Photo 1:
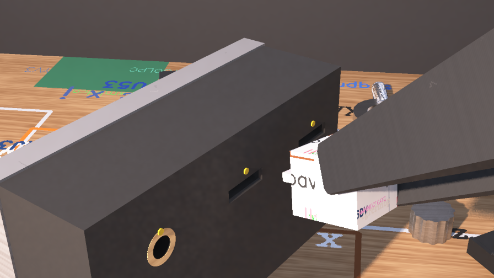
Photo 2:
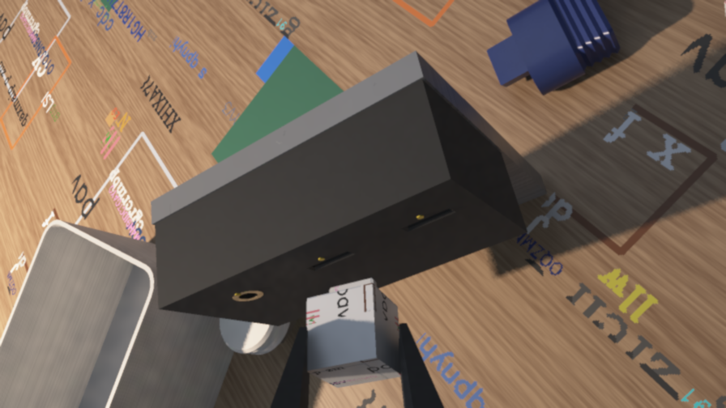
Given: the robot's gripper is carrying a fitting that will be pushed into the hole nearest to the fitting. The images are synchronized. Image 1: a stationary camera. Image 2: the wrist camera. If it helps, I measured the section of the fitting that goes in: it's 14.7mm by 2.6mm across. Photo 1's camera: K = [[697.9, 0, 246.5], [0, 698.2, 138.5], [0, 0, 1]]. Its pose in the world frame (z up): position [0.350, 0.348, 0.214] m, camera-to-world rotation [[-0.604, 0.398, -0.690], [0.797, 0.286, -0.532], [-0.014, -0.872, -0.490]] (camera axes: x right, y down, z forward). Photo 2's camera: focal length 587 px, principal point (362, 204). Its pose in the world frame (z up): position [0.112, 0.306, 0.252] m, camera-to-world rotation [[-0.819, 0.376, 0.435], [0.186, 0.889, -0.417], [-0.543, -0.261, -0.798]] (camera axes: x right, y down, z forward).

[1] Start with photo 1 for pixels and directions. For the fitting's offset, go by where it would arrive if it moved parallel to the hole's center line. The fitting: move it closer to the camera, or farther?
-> Closer
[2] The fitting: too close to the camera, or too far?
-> Too far
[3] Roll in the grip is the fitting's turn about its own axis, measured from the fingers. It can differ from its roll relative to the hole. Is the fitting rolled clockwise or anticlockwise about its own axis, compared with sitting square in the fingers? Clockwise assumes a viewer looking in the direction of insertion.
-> anticlockwise
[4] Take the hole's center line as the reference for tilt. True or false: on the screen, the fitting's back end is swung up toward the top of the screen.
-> True
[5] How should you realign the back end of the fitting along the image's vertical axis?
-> Tilt it down
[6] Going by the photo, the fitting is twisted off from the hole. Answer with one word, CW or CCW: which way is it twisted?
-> CW
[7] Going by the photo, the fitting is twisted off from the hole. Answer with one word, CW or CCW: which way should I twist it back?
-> CCW
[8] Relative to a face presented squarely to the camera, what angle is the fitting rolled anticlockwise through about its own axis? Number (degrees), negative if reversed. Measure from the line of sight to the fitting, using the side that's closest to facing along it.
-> 22
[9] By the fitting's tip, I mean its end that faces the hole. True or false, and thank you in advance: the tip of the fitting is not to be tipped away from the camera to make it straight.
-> True
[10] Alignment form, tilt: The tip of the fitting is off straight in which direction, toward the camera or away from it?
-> The tip is off straight by 9° away from the camera.
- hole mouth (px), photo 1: (245, 185)
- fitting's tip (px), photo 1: (297, 170)
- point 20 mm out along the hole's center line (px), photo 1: (301, 207)
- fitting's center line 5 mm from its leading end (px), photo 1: (310, 172)
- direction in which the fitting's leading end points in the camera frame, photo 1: [-0.75, -0.12, 0.65]
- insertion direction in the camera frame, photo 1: [-0.80, -0.29, 0.53]
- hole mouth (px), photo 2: (330, 261)
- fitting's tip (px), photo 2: (352, 284)
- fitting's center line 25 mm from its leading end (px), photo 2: (355, 365)
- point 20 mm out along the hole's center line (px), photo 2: (341, 320)
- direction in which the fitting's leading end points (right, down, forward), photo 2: [-0.04, -0.83, 0.55]
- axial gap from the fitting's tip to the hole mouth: 11.9 mm
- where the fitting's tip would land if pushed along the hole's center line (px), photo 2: (345, 248)
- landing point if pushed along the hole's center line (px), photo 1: (264, 158)
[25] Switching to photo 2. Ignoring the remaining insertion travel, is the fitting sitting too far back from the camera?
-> No.
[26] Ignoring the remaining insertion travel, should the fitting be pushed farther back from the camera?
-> Yes.
